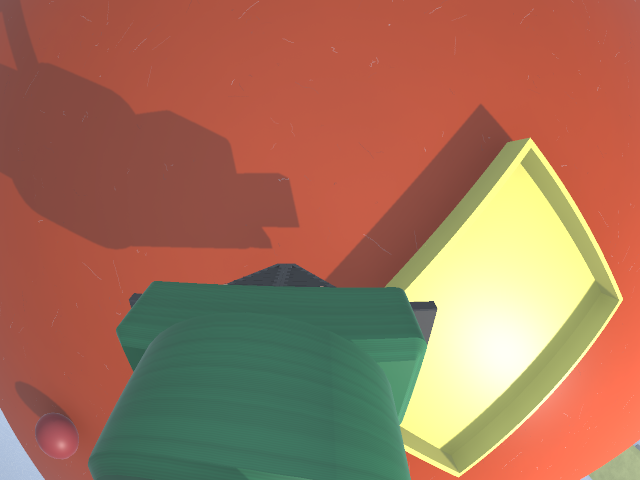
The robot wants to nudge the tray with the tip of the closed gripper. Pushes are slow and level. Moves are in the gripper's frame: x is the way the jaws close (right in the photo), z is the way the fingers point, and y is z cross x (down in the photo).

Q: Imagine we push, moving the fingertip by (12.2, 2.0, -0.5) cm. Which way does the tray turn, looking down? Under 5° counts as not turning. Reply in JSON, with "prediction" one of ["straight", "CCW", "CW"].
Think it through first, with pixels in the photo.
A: The push goes from (286, 267) to (494, 300).
In the photo, it goes mostly right.
The center of mass is at (491, 334). Projected to the push's height, it's at (496, 338).
The push's line passes above the center of mass.
Pushing right, above the center of mass, turns it clockwise.
Answer: {"prediction": "CW"}

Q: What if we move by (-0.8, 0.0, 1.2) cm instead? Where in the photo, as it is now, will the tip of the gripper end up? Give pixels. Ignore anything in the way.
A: (274, 255)

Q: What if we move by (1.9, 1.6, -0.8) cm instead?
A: (323, 302)
